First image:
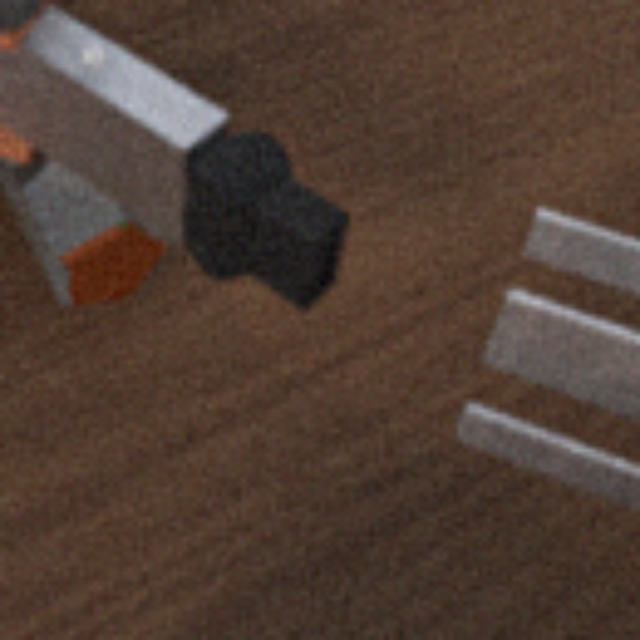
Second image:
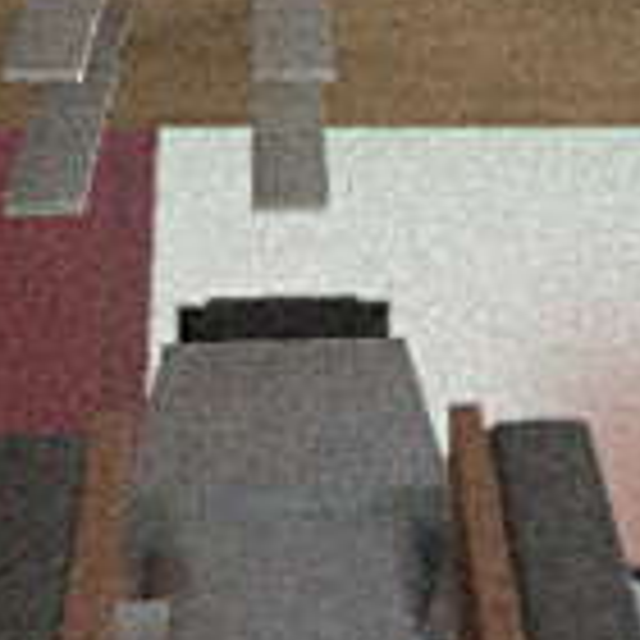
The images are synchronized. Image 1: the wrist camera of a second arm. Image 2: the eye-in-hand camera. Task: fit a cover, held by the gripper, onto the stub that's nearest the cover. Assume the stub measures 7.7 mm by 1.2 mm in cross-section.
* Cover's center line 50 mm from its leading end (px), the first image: [33, 72]
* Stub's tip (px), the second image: [290, 208]
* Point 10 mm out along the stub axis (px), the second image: [291, 258]
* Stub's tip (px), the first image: [500, 311]
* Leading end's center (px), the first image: [327, 265]
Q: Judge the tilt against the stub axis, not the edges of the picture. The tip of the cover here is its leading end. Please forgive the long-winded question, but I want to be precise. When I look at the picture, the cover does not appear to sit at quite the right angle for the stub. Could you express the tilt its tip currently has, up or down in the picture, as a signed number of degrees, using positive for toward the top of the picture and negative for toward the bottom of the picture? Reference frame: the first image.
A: -13°
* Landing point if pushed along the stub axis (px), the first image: [495, 325]
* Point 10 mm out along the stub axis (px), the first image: [417, 281]
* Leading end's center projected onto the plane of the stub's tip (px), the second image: [281, 224]
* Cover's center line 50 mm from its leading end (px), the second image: [289, 544]
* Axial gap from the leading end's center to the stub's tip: 20 mm
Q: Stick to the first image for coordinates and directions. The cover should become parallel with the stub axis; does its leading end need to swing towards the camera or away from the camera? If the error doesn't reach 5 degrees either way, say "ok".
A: Away
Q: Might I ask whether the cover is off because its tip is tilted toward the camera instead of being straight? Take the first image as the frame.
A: Yes
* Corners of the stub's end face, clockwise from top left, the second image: [250, 203], [330, 202], [330, 214], [250, 214]
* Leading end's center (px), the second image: [282, 335]
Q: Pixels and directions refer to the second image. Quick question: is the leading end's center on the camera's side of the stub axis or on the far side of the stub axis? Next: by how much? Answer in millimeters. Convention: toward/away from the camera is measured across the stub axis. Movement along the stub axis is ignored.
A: Far side, 2 mm
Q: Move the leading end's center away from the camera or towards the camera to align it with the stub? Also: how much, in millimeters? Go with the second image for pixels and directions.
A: Towards, 2 mm
